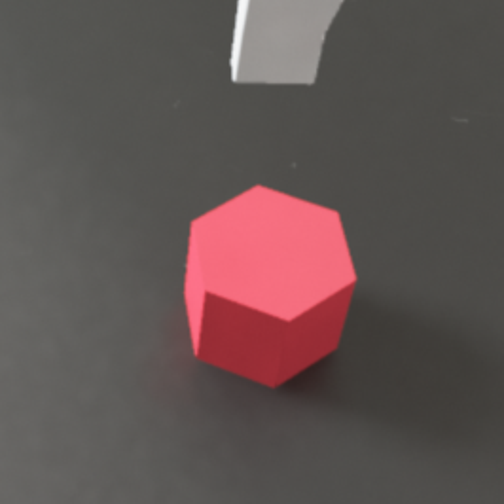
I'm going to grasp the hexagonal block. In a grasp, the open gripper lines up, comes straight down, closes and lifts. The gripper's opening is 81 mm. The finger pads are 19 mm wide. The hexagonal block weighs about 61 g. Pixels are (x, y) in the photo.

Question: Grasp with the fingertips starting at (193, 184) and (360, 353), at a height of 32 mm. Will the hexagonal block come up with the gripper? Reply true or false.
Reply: true
